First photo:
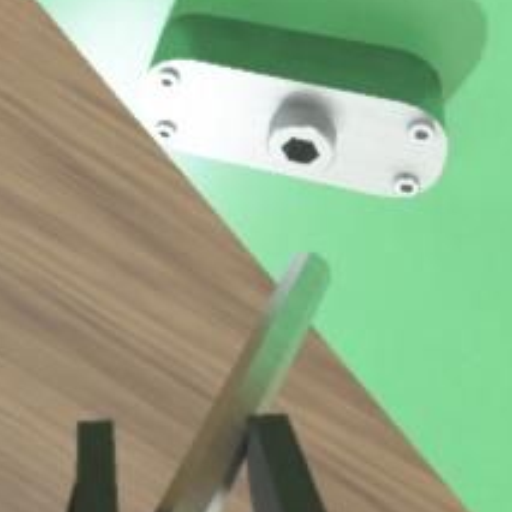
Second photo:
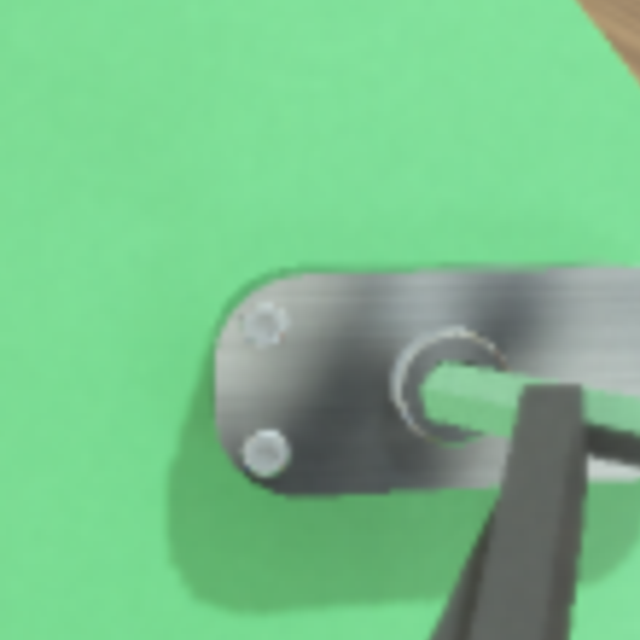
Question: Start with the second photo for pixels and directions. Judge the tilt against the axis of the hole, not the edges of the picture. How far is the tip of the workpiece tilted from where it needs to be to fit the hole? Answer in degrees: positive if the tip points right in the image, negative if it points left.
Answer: -19.0°
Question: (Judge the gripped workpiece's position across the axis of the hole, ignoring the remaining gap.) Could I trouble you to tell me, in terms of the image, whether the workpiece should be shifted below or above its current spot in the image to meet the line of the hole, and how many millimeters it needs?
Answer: Below, 2.5 mm
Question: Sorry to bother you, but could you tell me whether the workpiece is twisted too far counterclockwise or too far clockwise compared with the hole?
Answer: Clockwise
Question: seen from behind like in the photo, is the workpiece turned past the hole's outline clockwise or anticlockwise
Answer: clockwise
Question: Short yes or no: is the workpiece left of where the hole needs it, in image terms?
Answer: Yes
